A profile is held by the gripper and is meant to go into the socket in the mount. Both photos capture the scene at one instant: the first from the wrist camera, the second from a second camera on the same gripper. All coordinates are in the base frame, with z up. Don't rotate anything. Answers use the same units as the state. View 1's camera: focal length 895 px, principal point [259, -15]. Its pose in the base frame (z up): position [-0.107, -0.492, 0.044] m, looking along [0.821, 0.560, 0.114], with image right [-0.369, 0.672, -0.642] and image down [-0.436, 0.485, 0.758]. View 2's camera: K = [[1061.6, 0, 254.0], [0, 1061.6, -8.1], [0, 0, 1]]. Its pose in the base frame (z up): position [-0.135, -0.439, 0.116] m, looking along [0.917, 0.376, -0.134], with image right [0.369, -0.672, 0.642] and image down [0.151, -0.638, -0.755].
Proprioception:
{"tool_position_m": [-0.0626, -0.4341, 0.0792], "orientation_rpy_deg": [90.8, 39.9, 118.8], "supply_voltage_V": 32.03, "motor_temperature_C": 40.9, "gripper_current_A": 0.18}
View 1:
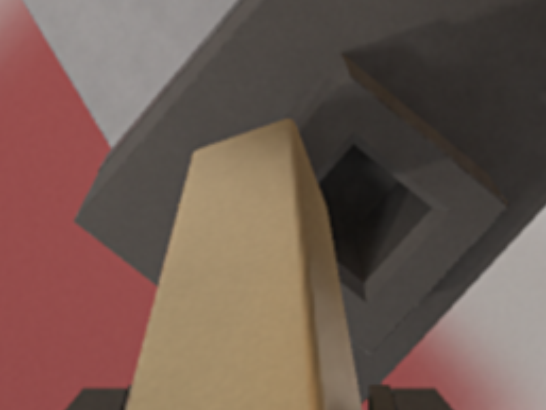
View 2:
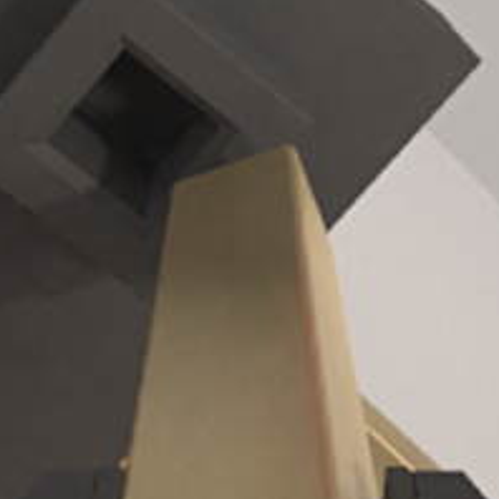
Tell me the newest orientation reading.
[90.8, 39.9, 118.8]
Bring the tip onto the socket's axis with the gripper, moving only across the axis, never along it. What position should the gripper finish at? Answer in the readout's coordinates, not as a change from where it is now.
[-0.0705, -0.4198, 0.0758]
